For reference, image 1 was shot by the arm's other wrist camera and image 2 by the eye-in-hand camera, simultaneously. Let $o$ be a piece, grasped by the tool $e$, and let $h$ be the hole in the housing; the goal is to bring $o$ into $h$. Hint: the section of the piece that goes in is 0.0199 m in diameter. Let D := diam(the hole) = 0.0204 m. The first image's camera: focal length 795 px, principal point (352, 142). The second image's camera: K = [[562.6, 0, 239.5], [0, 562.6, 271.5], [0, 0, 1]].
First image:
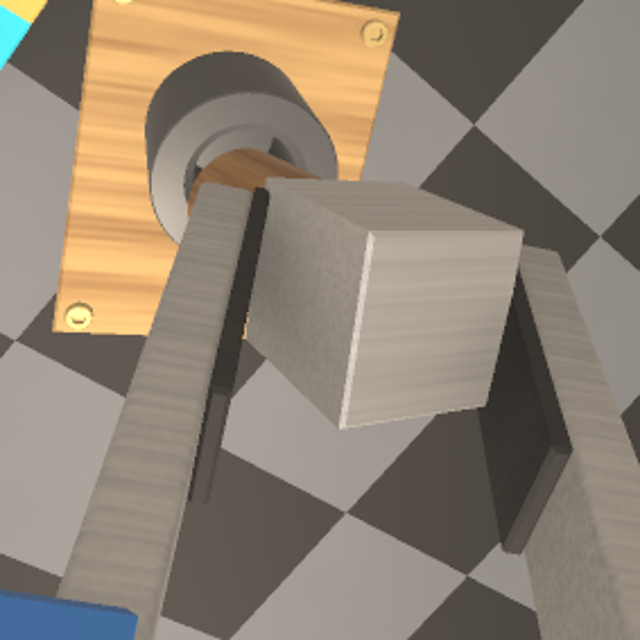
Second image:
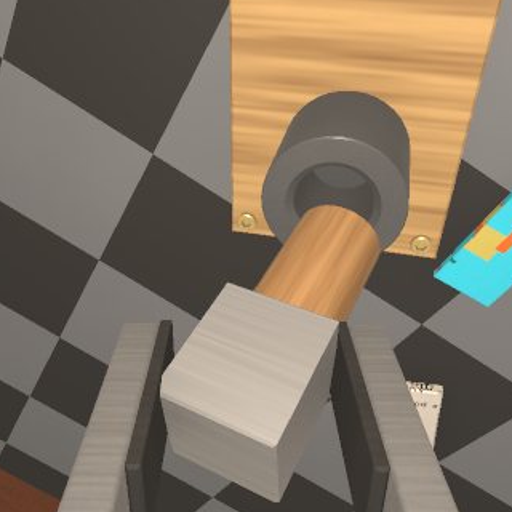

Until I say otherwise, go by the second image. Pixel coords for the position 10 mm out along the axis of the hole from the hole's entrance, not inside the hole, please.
(327, 227)
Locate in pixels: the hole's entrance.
(332, 206)
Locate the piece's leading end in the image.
(340, 235)
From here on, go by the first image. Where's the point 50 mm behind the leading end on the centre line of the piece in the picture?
(394, 299)
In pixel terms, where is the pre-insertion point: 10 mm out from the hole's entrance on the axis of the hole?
(254, 203)
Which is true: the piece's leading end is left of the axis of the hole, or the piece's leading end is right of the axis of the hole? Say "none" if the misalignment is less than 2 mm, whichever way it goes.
left
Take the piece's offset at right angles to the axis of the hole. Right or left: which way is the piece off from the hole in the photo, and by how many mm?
Left, 2.7 mm
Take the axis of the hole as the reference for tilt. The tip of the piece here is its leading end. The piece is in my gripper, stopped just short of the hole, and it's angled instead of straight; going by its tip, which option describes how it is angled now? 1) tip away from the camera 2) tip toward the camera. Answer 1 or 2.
1
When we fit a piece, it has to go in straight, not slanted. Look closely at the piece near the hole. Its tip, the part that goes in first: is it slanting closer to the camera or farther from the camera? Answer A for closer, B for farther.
B
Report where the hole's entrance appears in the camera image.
(247, 182)
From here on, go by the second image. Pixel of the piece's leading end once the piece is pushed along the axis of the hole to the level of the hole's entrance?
(345, 210)
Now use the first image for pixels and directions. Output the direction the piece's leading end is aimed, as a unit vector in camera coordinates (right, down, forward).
[-0.51, -0.18, 0.84]
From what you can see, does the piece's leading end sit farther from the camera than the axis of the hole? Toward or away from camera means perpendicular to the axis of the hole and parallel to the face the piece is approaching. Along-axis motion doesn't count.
no
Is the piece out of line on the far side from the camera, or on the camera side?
On the camera side, 2.2 mm.
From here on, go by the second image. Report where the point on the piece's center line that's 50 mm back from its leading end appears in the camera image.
(241, 407)
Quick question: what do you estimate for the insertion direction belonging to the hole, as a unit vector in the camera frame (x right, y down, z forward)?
[0.24, -0.59, 0.77]
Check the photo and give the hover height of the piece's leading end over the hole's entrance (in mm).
11.5 mm
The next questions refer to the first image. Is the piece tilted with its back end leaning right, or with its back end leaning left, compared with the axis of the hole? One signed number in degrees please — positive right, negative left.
17
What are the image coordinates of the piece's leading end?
(238, 201)
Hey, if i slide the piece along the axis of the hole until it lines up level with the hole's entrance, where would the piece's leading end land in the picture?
(230, 176)
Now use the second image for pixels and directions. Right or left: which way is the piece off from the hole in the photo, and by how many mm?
Right, 3.4 mm
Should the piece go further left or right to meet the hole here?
left
